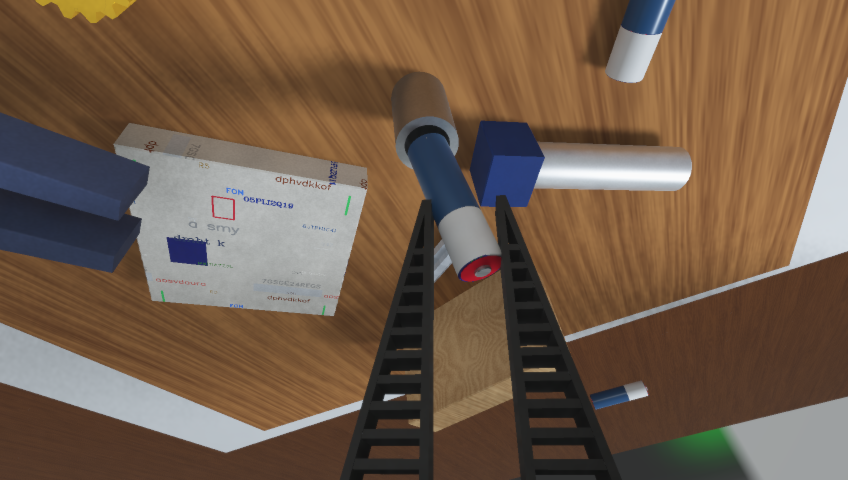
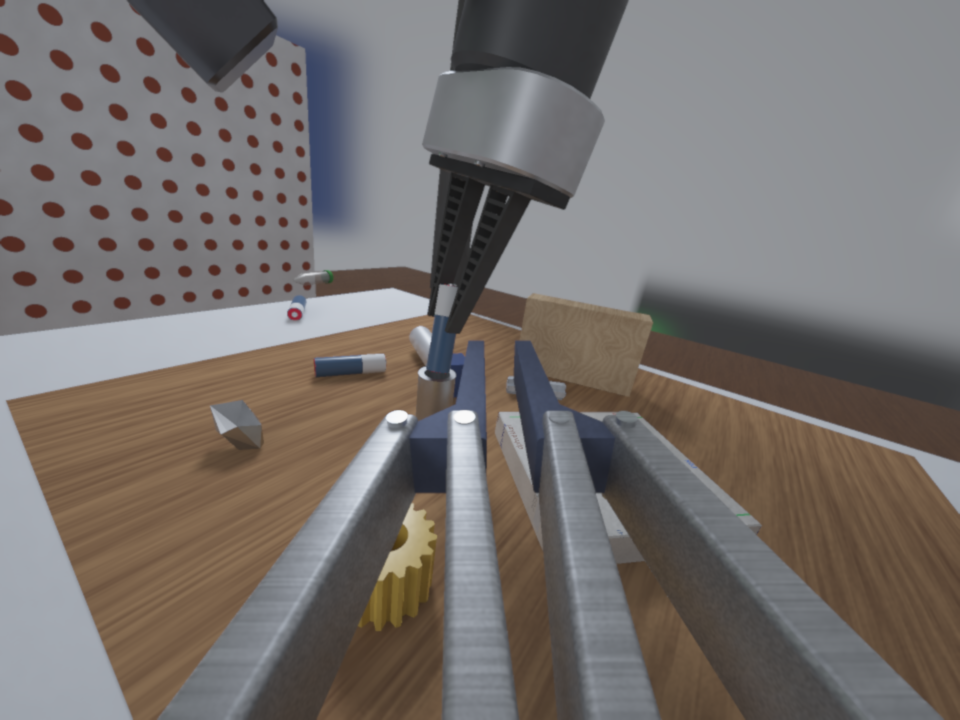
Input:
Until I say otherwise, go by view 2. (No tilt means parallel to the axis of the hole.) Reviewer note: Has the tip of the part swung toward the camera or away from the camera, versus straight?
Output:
The tip has swung 16° toward the camera.

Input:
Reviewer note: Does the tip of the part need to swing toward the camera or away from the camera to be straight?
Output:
The tip needs to swing 16° away from the camera.

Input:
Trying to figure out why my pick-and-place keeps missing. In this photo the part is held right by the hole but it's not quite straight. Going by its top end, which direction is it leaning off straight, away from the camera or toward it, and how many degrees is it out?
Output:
Away from the camera, 16°

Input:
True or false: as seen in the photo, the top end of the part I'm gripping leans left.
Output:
False

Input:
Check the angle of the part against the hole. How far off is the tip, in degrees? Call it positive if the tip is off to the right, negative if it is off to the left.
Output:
-4°

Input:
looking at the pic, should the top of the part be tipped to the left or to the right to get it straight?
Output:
left
